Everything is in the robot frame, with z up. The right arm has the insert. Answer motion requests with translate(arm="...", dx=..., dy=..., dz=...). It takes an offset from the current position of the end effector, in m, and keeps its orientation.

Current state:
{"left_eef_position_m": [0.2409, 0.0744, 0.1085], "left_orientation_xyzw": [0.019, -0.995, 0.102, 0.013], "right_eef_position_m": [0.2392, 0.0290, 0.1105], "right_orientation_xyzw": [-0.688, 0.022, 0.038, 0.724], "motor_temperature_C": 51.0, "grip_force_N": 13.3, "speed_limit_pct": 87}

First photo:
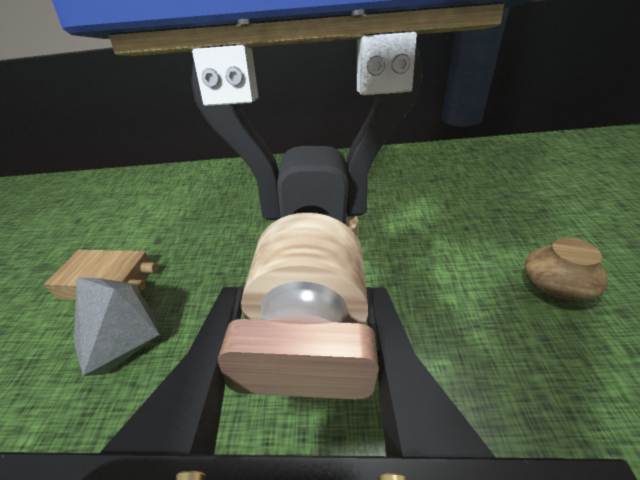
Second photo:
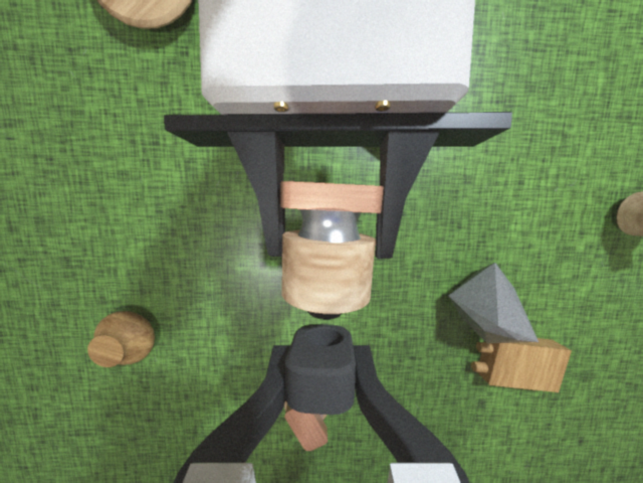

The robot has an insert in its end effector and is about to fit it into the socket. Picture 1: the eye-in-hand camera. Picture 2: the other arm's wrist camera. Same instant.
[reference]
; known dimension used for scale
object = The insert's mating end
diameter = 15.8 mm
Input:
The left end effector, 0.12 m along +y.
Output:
translate(arm="left", dx=0.0000, dy=0.1200, dz=0.0000)
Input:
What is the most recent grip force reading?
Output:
13.3 N
